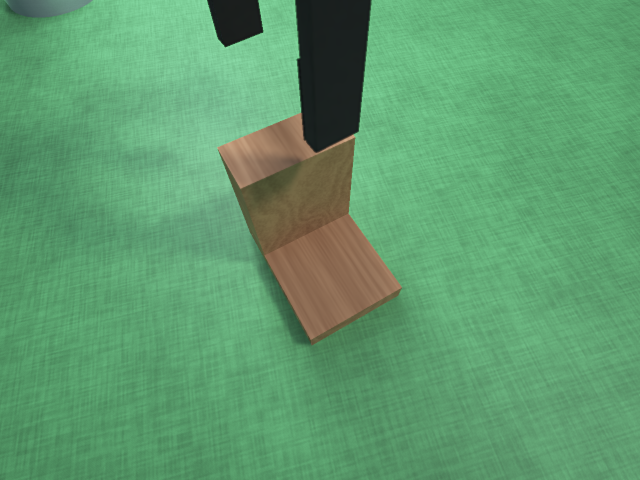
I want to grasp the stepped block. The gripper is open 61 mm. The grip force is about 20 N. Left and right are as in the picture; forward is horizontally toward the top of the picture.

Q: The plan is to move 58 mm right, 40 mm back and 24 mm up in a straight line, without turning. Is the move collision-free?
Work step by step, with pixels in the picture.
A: Path of the gripper's tip: (281, 80) to (478, 98)
Height above the table: 96 mm to 120 mm
Nothing is in the way.
Answer: Yes.
